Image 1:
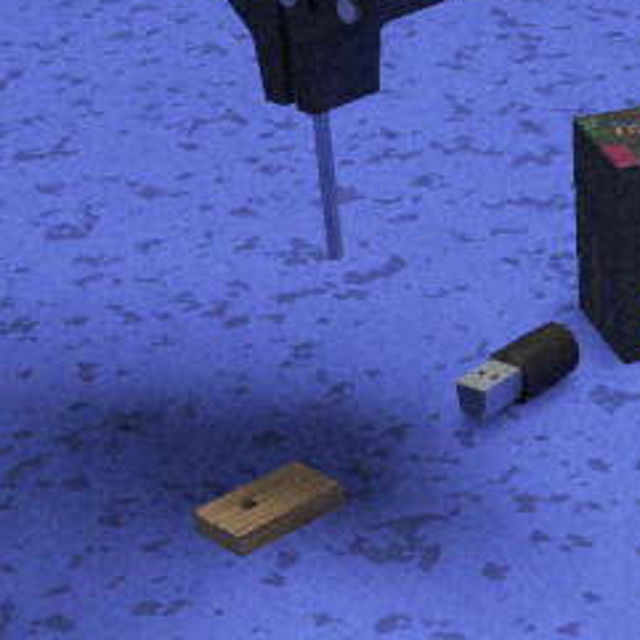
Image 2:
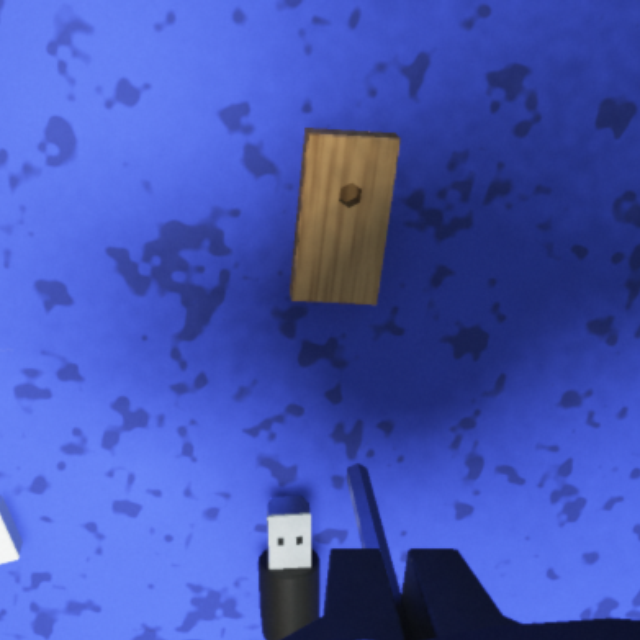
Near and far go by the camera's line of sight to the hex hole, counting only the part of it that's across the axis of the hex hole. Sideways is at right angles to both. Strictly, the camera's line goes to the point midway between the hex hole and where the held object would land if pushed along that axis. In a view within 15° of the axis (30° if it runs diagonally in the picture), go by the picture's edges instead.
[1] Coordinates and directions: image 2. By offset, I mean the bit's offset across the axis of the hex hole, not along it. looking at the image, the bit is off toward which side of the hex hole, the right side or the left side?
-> the left side
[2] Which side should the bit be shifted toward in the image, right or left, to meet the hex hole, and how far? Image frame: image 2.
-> Right, 13.3 mm
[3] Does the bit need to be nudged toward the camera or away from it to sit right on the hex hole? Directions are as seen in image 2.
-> Toward it
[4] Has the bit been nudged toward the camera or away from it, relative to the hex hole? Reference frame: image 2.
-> Away from it
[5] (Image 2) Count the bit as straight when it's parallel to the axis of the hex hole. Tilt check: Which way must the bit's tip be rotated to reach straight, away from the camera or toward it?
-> The tip must be rotated 2° toward the camera.
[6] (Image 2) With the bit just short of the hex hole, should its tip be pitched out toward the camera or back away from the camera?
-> Out toward the camera
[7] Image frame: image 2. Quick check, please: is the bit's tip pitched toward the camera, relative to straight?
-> No
